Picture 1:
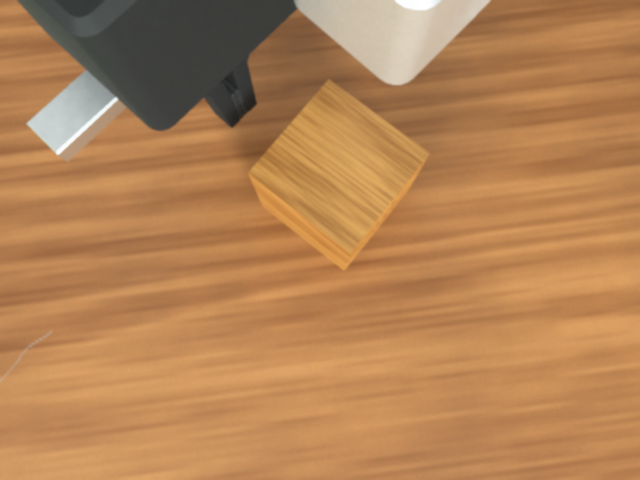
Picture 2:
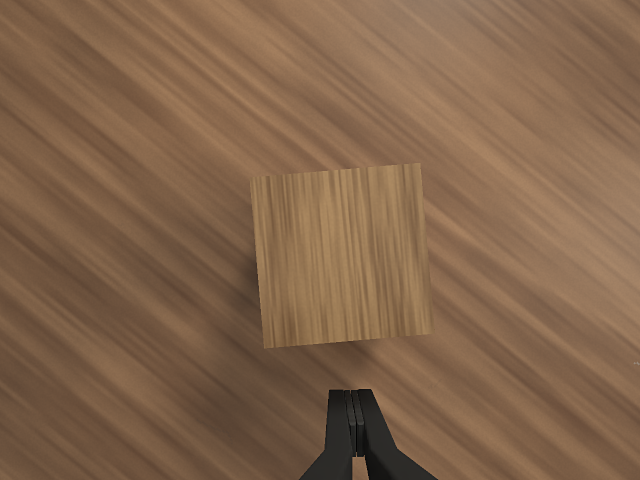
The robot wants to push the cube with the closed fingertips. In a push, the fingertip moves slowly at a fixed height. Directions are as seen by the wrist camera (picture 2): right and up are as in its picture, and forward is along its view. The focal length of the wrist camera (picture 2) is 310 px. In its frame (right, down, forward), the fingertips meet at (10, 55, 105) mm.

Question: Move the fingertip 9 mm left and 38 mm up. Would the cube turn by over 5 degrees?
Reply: Yes

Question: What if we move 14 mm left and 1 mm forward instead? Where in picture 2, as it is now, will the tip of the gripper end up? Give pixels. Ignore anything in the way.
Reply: (308, 402)

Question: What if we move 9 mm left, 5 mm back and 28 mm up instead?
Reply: (324, 325)

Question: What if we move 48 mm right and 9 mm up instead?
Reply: (492, 376)
